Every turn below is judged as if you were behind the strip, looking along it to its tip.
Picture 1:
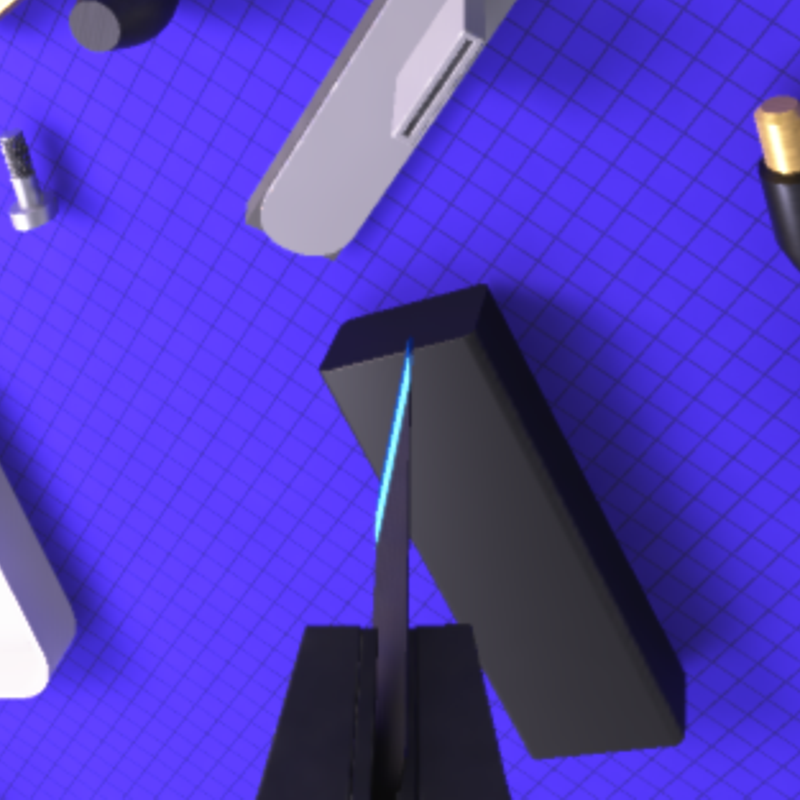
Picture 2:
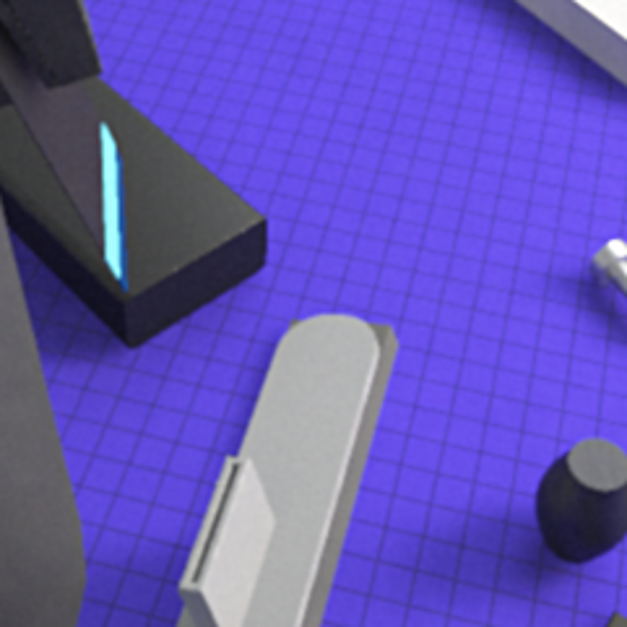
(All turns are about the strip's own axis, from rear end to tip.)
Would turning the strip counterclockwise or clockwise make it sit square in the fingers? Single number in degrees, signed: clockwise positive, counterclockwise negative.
-9
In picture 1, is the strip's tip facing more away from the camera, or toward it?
away
